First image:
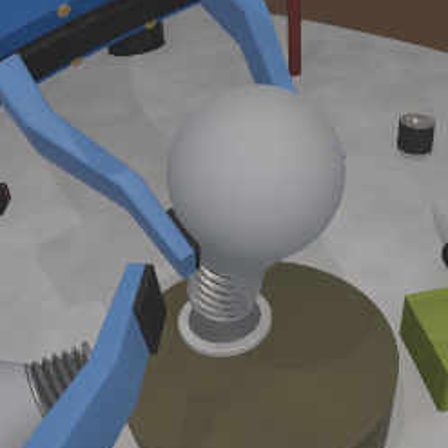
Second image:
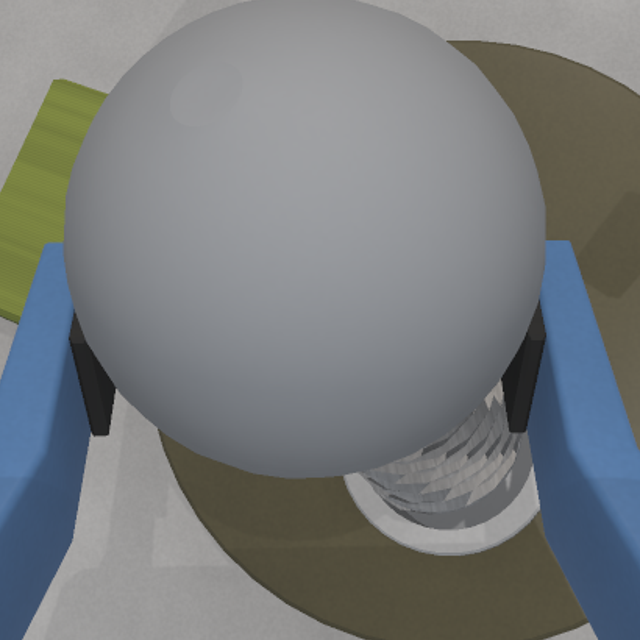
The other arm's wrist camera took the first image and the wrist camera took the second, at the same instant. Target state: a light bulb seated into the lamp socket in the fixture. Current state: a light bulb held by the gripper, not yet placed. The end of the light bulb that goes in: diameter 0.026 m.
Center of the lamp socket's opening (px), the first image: (224, 316)
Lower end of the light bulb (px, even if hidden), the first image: (220, 295)
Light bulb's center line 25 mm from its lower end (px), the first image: (233, 248)
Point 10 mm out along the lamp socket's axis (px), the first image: (221, 296)
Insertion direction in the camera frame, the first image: [-0.02, 0.74, 0.67]
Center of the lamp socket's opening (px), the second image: (446, 441)
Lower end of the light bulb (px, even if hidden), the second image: (440, 435)
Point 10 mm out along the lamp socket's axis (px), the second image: (441, 434)
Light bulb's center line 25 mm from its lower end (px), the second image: (392, 364)
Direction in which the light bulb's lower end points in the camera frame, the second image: [0.34, 0.48, 0.81]
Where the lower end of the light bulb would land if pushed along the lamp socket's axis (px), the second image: (447, 442)
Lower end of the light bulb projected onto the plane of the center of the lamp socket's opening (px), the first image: (224, 315)
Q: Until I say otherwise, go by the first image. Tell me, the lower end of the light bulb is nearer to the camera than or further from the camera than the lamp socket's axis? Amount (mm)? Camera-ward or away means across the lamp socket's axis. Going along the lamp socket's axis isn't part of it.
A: 0.1 mm further
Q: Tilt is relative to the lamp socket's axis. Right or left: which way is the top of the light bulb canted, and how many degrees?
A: Right, 15 degrees
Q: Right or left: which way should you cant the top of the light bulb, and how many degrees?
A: Left, 15 degrees
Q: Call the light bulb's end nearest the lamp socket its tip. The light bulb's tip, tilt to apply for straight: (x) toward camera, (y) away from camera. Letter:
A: x
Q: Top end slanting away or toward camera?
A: toward
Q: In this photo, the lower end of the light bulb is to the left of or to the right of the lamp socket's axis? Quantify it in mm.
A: 0.1 mm left
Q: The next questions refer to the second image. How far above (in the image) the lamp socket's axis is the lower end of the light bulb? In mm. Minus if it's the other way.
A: -0.1
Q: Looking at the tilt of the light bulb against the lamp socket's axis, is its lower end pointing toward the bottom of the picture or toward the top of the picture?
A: Down
